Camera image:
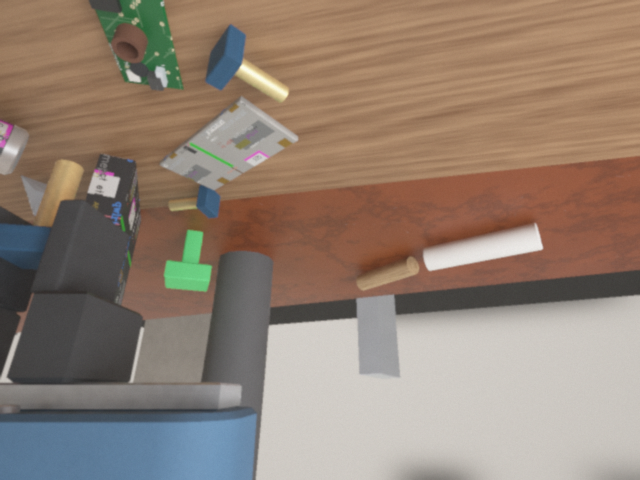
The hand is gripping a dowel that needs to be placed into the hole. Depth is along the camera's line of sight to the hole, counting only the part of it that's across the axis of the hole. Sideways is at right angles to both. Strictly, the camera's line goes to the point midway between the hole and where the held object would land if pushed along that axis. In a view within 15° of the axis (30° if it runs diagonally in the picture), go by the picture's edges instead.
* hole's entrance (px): (127, 50)
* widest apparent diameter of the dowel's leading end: 29 px
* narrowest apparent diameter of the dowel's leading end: 11 px
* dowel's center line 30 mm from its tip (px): (40, 251)
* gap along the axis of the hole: 56.4 mm
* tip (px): (69, 166)
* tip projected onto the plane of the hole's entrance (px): (111, 47)
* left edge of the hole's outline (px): (116, 44)
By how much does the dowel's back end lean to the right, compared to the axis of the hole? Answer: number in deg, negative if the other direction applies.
0
